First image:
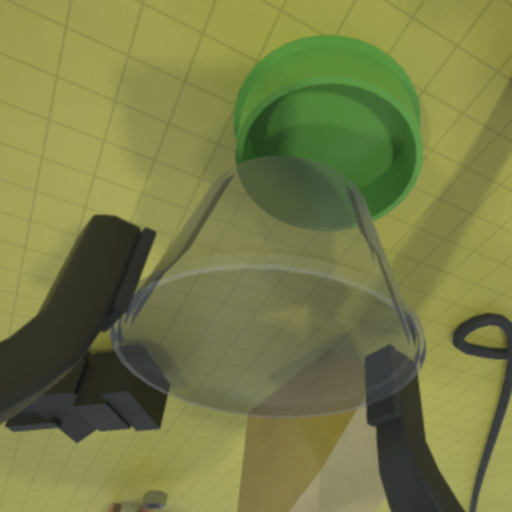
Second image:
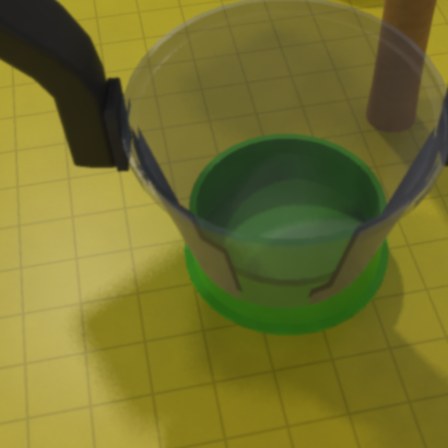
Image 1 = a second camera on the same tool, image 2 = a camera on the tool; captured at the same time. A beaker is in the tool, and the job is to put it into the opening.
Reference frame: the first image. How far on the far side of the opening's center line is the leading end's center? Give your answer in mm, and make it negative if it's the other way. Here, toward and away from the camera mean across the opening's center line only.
8.8
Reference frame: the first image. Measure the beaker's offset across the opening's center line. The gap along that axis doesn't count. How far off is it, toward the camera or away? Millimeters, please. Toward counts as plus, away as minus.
-8.8 mm
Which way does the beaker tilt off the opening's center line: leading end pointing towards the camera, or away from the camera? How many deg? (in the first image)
towards, 3.1°
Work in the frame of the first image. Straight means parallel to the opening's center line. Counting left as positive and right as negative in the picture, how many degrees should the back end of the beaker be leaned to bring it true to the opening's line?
-2.9°
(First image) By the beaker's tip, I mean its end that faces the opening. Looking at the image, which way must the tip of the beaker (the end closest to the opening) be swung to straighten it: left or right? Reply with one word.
left
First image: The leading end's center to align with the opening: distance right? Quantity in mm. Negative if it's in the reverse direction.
9.6
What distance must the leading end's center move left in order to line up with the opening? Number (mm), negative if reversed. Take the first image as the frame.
-9.6
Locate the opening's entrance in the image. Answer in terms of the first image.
(330, 164)
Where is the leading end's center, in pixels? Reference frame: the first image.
(287, 220)
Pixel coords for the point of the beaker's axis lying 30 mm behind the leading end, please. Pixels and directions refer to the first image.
(274, 341)
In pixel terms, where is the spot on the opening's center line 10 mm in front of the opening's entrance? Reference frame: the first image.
(331, 192)
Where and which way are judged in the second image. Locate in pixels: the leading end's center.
(282, 225)
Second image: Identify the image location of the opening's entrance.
(287, 204)
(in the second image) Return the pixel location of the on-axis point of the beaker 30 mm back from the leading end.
(285, 121)
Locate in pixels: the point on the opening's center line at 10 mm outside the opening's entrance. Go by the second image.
(289, 172)
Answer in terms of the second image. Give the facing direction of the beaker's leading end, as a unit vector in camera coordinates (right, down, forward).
[0.01, 0.56, 0.83]
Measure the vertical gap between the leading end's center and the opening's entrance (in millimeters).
9.0 mm
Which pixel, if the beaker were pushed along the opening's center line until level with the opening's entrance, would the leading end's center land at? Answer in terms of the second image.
(281, 253)
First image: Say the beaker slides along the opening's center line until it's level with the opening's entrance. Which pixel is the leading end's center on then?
(288, 194)
